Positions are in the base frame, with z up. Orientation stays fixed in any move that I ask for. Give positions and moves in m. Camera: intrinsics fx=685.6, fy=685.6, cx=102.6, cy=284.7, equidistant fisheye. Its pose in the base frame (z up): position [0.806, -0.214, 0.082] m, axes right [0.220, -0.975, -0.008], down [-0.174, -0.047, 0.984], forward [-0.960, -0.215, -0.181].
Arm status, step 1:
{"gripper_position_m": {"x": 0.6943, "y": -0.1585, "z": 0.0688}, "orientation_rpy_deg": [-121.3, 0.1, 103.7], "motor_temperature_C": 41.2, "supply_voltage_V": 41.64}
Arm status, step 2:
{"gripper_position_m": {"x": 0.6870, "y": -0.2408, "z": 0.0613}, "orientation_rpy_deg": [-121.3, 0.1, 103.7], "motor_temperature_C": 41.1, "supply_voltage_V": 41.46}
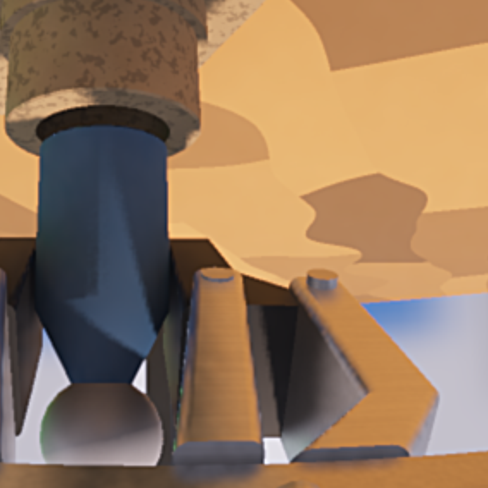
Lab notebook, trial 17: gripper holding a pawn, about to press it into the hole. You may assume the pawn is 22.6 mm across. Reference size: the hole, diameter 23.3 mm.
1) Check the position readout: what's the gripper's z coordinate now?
0.0613 m
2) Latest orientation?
[-121.3, 0.1, 103.7]
